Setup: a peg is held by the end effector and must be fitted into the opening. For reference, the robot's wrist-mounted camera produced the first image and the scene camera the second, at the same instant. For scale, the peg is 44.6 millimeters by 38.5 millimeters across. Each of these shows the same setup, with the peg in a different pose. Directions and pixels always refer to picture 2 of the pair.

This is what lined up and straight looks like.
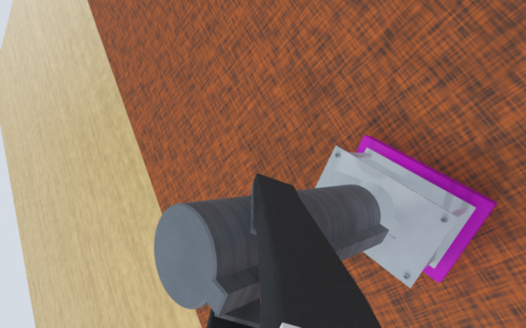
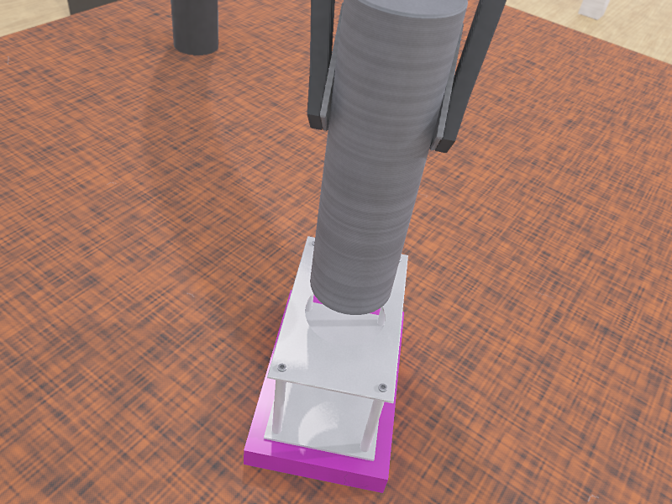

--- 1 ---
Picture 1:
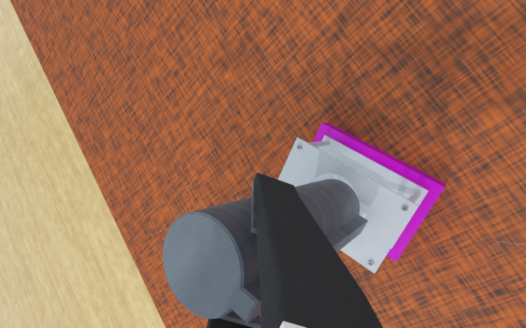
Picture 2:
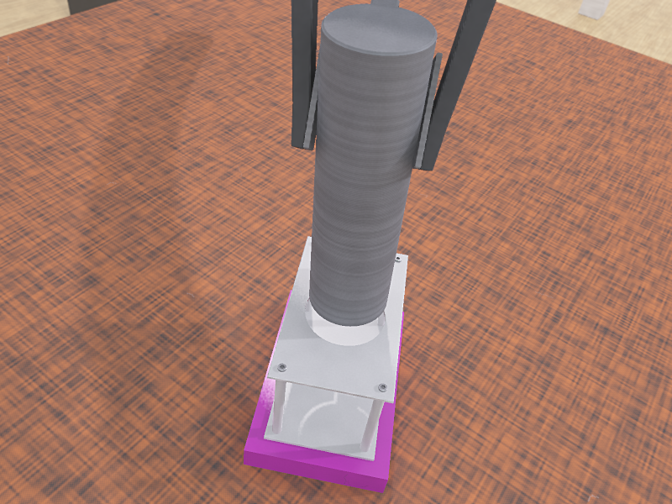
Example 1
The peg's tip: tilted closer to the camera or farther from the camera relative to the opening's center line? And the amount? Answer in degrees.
1 deg farther
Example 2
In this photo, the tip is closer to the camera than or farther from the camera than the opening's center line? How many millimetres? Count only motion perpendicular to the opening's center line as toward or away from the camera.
4.6 mm farther
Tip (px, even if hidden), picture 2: [348, 296]
